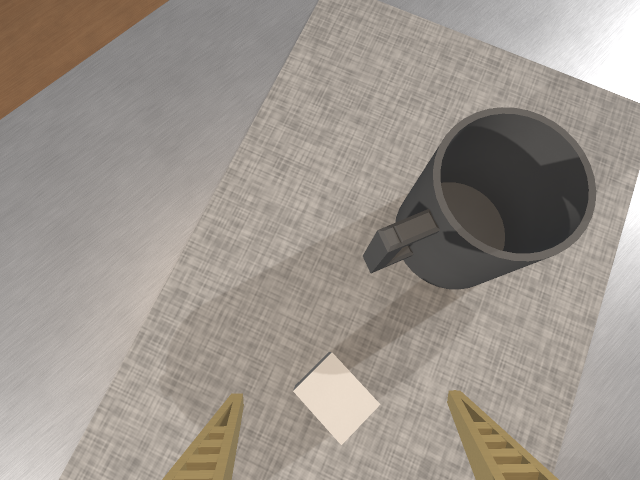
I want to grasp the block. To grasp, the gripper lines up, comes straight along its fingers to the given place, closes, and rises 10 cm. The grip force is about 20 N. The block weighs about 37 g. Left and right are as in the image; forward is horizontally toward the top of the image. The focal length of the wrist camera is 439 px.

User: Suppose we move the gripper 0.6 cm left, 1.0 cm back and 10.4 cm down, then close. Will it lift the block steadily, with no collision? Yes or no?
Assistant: Yes

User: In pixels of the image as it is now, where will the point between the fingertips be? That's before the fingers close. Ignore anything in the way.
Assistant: (320, 397)

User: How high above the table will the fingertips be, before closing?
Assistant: 2.1 cm

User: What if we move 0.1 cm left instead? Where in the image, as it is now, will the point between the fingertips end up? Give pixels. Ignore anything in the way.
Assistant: (342, 398)

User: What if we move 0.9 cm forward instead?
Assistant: (345, 369)
